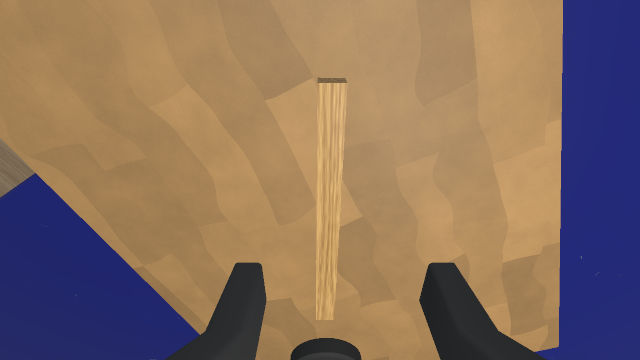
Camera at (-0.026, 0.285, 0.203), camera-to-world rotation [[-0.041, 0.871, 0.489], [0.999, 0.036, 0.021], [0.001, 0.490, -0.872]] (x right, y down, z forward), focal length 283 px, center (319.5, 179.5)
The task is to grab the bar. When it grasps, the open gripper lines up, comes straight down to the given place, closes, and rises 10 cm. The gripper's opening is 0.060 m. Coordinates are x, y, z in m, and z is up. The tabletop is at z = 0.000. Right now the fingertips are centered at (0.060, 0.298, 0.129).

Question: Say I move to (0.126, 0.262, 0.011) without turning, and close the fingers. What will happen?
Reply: A finger hits the bar on the way in.

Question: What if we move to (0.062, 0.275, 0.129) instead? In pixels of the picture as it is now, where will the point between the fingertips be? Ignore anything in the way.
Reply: (282, 286)

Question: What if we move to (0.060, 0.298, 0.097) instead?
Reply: (339, 229)

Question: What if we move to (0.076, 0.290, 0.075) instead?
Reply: (321, 226)
